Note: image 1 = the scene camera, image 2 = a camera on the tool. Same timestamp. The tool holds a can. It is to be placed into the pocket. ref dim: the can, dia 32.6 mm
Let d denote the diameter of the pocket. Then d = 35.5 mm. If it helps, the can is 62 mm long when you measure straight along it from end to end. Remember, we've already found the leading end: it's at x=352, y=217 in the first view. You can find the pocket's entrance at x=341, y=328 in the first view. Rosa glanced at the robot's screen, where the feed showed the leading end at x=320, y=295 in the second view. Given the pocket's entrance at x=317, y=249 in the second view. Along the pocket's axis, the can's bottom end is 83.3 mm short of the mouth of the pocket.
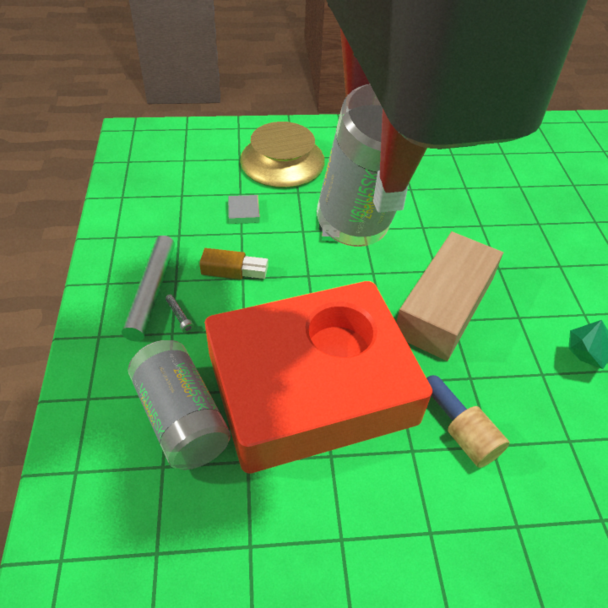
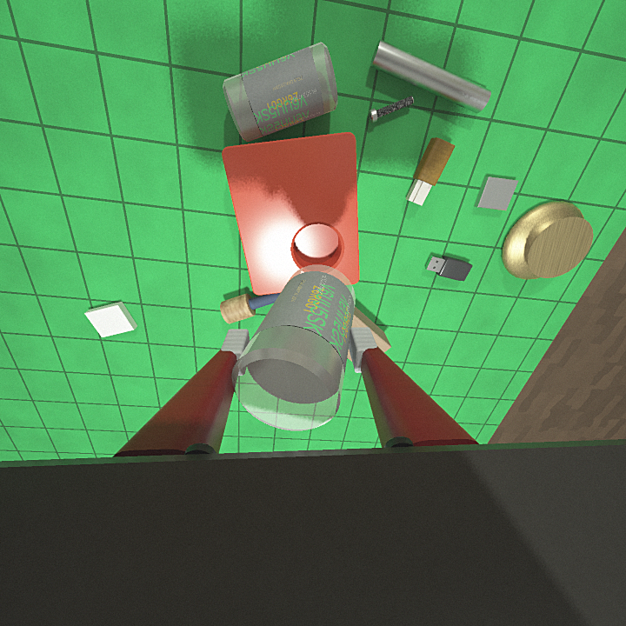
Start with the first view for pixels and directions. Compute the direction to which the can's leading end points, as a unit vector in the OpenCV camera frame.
[-0.13, 0.46, 0.88]
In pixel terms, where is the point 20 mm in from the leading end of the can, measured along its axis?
x=362, y=189
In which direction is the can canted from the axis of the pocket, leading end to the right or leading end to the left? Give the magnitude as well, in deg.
left, 7°
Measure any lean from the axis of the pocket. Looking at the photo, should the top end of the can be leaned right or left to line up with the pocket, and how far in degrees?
Left, 7°
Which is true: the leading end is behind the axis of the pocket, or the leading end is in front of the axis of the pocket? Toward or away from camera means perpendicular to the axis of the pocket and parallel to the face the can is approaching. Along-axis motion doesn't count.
in front
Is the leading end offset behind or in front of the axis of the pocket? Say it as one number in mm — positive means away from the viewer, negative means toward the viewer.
-4.5
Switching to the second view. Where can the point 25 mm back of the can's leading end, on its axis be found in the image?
x=309, y=325
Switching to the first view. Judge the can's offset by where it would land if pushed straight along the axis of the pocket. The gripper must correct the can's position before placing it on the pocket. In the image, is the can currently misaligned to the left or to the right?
To the left
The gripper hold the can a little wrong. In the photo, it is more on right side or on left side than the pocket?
Left side
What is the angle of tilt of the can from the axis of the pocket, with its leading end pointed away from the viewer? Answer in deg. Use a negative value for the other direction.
12
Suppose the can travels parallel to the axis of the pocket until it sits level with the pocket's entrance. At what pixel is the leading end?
x=338, y=334
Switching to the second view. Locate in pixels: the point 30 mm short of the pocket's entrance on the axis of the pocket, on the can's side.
x=320, y=263
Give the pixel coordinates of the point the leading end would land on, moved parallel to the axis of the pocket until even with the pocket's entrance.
x=312, y=245
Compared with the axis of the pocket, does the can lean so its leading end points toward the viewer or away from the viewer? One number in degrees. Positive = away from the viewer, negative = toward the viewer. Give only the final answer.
0
